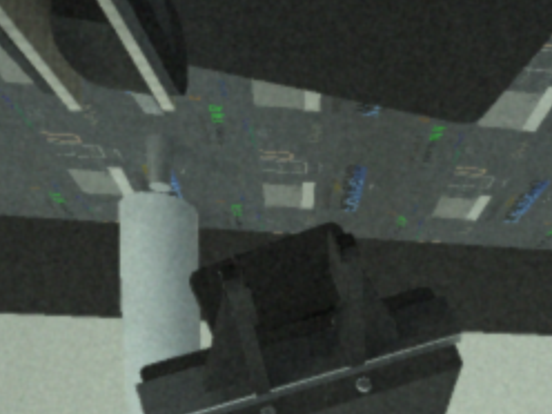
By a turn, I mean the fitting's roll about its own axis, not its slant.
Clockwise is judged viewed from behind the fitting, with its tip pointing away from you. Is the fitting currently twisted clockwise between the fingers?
yes
